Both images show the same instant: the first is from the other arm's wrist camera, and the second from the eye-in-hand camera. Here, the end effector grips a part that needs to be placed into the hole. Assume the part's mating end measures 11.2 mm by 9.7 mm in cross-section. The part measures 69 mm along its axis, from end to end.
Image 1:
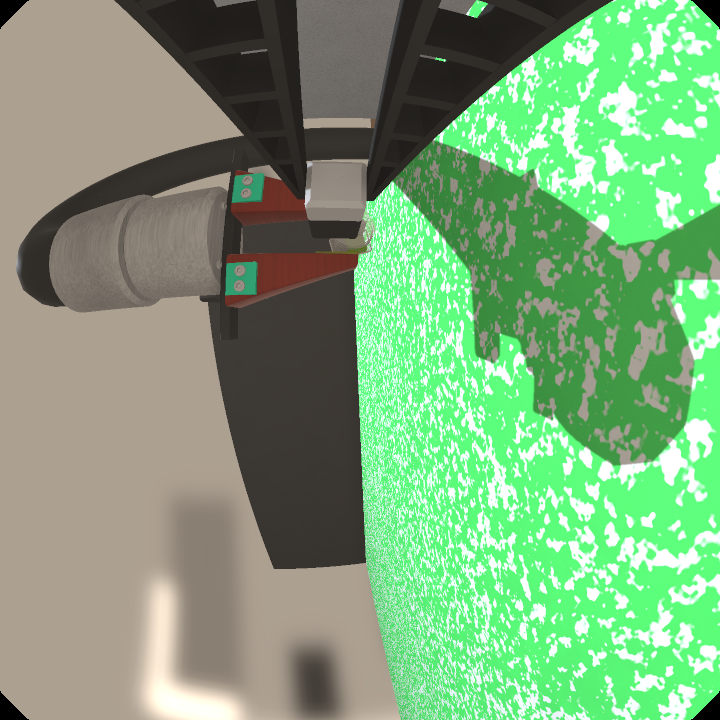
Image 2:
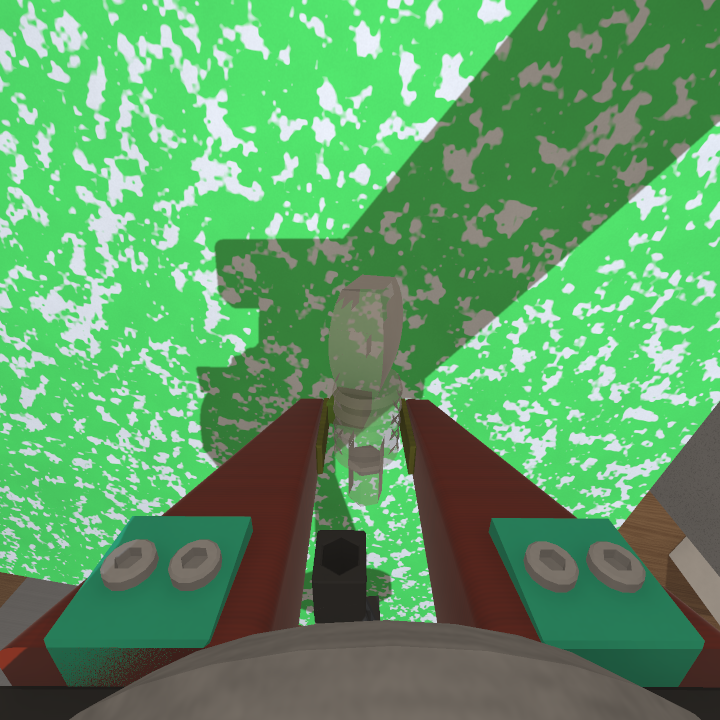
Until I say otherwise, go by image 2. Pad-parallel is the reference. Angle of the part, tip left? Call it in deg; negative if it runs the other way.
0
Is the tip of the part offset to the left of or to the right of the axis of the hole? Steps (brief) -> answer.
Tip at x=365, y=494, hole at x=340, y=554
Gap along the axis ≈ 14.8 mm
Pushed straight in, it lands at x=364, y=526
Its miss has a component of 23.9 px right
Scale that way ≈ 3.05 px/mm
Offset = 23.9 / 3.05 = 7.8 mm
Answer: Right
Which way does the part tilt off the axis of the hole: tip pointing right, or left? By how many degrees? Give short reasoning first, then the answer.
Tip at x=365, y=494
50 mm back along its center line: x=368, y=353
If it were straight, that would be at x=368, y=353
The difference has a component of 0.0 px left
At about 3.78 px/mm, that's 0.0 / 3.78 = 0.0 mm
Its rear end leans asin(0.0 / 50) = 0° that way
Answer: 0 deg
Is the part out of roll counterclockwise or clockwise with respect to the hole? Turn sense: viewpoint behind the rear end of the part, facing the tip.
Clockwise
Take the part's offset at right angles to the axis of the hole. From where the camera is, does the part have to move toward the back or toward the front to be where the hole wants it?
front
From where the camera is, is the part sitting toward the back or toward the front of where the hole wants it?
back
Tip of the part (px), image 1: x=357, y=215
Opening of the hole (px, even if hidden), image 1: x=335, y=219
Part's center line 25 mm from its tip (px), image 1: x=353, y=231
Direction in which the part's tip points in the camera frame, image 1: [0.09, 0.12, -0.99]
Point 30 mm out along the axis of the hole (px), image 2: x=339, y=481
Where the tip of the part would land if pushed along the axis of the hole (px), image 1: x=360, y=203
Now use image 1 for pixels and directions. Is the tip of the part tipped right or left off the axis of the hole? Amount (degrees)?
0 deg
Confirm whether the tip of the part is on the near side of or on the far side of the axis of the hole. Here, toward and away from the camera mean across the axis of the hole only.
Far side
